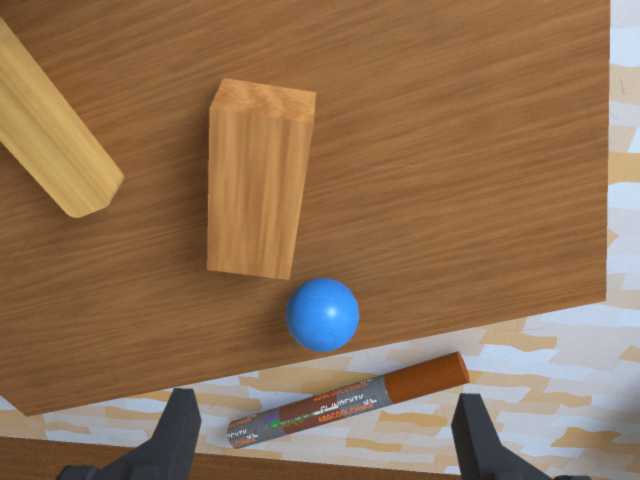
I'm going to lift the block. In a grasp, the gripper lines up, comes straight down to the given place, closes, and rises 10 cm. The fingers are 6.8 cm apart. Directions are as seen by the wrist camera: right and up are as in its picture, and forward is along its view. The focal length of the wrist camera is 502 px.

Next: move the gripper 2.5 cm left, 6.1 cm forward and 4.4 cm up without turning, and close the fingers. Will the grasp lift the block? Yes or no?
Yes
